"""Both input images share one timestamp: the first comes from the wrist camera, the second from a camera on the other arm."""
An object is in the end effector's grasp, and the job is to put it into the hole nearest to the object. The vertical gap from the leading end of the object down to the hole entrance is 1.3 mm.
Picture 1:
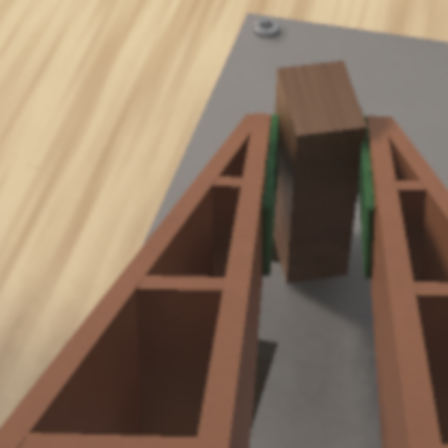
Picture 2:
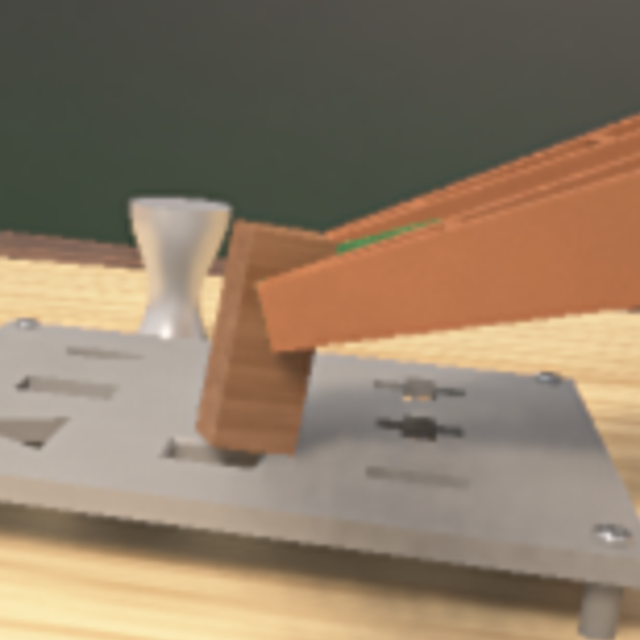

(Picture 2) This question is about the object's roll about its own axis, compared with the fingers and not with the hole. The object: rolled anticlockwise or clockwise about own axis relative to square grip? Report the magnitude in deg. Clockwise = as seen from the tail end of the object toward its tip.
13.5 deg anticlockwise
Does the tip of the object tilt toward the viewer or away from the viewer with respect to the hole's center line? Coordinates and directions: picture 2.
toward
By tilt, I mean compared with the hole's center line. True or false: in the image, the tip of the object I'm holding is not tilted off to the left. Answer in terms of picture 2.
False
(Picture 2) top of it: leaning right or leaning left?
right
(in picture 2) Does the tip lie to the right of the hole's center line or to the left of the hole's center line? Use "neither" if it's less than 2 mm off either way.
right
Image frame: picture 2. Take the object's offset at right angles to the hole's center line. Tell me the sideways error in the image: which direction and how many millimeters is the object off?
Right, 5 mm
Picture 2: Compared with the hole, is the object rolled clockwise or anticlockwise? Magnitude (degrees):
25.2 deg anticlockwise
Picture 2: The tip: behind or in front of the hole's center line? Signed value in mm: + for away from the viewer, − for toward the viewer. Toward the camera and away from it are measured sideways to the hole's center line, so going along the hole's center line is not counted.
3
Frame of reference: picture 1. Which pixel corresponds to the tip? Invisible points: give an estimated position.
(307, 246)
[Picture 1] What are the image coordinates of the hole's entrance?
(294, 230)
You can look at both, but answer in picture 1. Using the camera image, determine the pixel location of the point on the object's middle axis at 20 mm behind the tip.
(314, 165)
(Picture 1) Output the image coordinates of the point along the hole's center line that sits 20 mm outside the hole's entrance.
(296, 141)
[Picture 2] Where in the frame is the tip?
(243, 442)
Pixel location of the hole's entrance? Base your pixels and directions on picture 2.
(214, 452)
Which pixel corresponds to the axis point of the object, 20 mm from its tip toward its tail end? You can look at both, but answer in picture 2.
(267, 323)
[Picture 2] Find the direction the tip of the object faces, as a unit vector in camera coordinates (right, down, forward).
[-0.17, 0.97, 0.20]
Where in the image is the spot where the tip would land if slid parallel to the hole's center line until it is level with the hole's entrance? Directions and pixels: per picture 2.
(242, 450)
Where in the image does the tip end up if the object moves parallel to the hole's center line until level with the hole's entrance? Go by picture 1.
(307, 251)
